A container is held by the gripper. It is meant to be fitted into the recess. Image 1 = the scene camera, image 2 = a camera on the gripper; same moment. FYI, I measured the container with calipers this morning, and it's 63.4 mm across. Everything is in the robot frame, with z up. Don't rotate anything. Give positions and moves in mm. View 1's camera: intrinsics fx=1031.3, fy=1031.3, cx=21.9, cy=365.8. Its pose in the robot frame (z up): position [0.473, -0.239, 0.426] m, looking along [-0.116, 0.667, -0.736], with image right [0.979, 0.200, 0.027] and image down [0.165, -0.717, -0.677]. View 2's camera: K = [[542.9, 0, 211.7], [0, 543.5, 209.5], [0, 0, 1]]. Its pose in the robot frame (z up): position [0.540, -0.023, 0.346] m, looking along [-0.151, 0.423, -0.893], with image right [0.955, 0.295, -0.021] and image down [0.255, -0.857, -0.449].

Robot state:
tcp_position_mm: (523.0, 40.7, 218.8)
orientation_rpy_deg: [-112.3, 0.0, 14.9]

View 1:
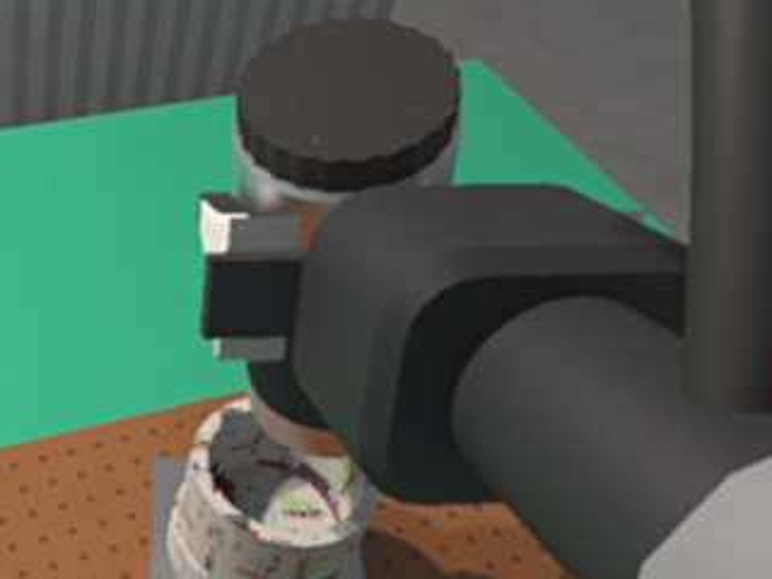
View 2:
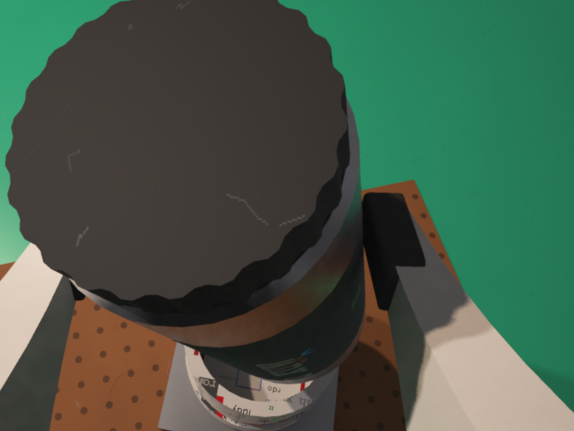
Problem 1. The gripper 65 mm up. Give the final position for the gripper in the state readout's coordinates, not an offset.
(523.0, 40.7, 283.8)

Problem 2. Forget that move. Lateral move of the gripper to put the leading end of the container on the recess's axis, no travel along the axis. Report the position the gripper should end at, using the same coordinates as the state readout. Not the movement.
(515.9, 39.8, 218.8)

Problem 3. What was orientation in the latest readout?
[-112.3, 0.0, 14.9]
